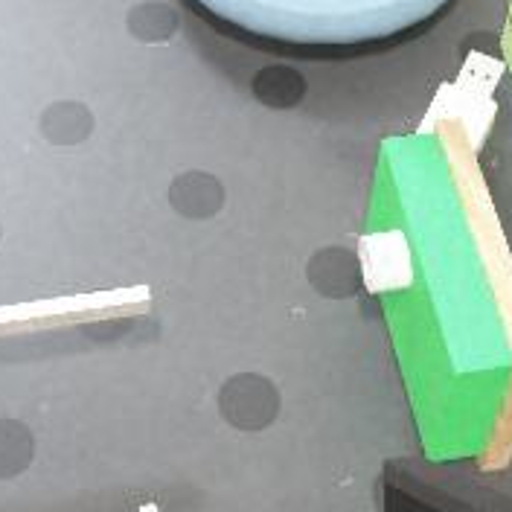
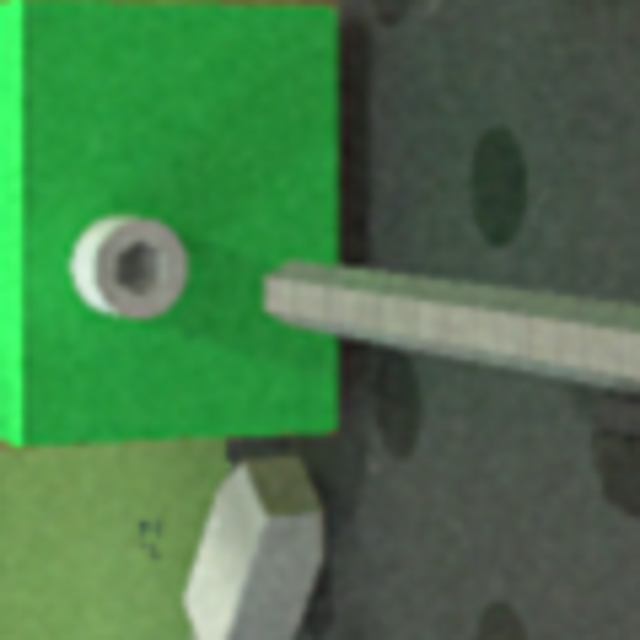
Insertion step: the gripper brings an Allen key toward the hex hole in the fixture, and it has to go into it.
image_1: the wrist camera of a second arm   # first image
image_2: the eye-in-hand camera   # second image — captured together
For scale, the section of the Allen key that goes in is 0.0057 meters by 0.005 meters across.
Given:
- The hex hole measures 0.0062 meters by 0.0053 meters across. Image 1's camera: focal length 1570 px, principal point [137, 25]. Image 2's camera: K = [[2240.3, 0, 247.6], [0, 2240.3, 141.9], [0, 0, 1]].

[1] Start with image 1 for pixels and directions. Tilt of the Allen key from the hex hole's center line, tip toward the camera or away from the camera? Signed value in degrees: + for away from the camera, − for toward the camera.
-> 0

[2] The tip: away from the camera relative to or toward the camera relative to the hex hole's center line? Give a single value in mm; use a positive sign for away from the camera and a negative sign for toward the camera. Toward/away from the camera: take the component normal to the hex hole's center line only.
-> 0.0

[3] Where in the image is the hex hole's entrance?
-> [366, 264]

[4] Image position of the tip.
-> [149, 298]

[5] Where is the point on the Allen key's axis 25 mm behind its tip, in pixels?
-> [13, 319]

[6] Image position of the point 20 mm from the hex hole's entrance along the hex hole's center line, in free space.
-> [260, 281]

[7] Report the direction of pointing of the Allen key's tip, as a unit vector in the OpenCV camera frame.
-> [0.99, -0.14, 0.08]

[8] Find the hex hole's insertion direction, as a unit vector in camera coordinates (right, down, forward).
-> [0.99, -0.14, 0.09]

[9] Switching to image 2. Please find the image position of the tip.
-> [289, 292]

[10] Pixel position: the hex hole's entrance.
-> [140, 268]

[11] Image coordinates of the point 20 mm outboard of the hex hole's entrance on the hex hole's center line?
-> [207, 279]

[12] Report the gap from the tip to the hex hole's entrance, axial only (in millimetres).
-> 40.6 mm

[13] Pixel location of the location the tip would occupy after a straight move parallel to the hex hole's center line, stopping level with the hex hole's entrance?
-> [140, 268]

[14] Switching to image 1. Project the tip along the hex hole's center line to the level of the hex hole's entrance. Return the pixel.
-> [366, 264]
